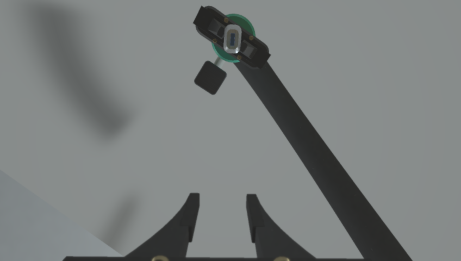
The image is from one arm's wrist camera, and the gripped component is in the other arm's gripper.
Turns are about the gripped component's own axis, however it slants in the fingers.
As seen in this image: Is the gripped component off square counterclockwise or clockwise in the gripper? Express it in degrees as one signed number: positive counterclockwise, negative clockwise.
28.5

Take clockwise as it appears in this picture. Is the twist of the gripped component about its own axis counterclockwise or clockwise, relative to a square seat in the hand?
counterclockwise

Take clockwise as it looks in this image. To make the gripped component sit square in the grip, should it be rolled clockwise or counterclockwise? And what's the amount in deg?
clockwise, 28.5 degrees

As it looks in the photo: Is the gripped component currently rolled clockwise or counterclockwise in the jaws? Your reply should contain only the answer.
counterclockwise
